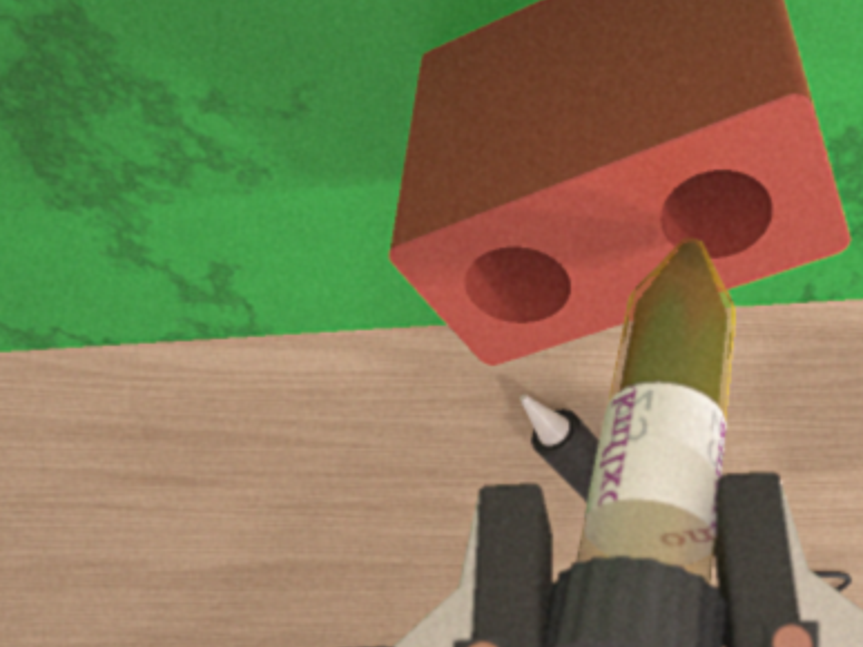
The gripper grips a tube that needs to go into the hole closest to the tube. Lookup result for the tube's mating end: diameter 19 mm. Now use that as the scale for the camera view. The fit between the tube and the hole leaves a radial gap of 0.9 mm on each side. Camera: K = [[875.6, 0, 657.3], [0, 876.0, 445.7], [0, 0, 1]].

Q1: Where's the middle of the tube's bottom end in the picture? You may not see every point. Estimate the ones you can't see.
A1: [691, 247]

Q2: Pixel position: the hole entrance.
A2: [716, 216]

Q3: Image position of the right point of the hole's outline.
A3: [773, 207]

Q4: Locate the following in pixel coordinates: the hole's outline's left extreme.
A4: [661, 225]

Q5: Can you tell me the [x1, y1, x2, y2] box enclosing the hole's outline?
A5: [660, 169, 772, 258]

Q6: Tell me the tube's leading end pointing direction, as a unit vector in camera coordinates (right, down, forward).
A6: [0.12, -0.80, 0.58]

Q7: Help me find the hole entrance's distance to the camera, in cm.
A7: 16.7 cm

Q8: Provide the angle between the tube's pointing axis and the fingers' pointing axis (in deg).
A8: 12

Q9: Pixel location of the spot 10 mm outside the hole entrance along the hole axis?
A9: [722, 254]

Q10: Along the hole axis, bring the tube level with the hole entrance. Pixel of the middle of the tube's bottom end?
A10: [689, 232]

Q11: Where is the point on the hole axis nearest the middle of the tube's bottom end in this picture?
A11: [719, 232]

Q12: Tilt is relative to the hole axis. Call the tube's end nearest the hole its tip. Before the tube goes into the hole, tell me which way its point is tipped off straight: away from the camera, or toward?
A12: Away

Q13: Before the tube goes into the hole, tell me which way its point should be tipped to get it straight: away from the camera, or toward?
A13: Toward

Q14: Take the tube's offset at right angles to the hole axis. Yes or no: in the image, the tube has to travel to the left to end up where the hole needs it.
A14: No

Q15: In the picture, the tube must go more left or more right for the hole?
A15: More right

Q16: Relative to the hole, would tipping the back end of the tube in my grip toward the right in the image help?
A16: Yes

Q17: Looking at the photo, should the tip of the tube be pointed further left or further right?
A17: It should be pointed further left.

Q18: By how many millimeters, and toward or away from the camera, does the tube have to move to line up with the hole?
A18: 2.6 mm toward the camera.
